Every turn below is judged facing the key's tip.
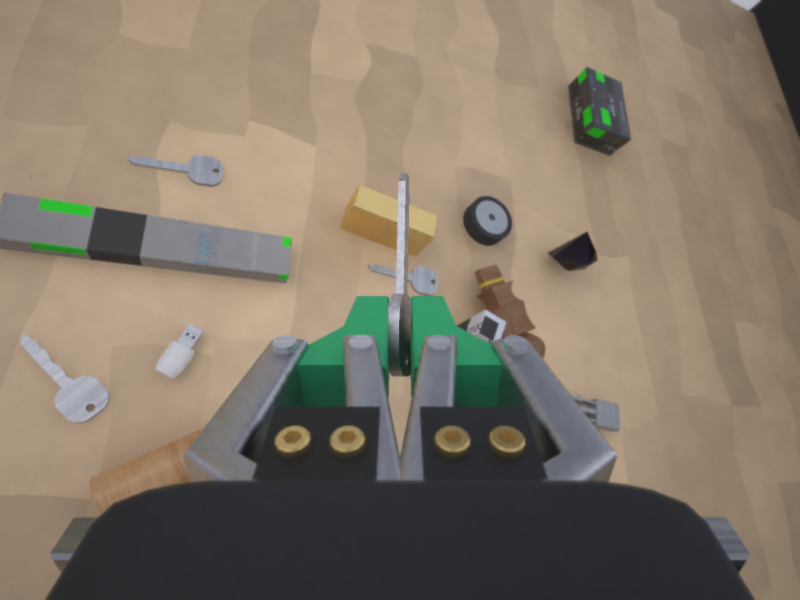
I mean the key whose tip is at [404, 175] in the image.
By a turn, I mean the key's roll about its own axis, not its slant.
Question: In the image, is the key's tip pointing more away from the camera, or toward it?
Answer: away
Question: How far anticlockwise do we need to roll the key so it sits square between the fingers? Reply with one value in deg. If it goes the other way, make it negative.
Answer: 11
